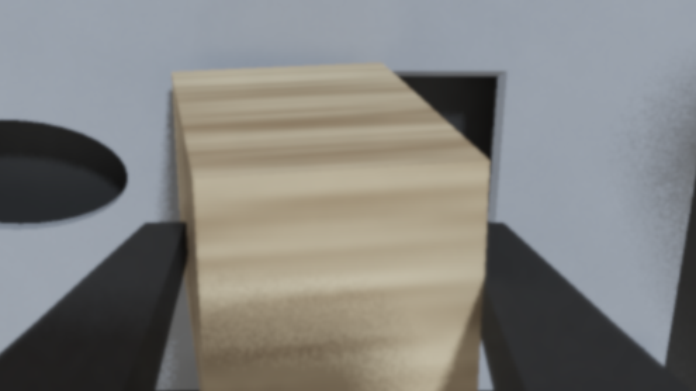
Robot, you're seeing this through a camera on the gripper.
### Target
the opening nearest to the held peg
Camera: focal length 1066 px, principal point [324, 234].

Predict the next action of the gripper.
Swing the held peg's tail end 10.2° to the left and 4.6° away from the viewer, pivoting on its tip. Move the held peg 15.5 mm to the right and 3.2 mm away from the viewer. Then push it straight in.
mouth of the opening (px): [390, 175]
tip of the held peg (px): [280, 168]
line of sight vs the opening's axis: 23.0°
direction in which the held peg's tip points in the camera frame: [-0.17, -0.35, 0.92]
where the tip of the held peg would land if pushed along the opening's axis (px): [281, 157]
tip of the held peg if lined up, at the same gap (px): [392, 186]
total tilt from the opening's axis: 11.2°
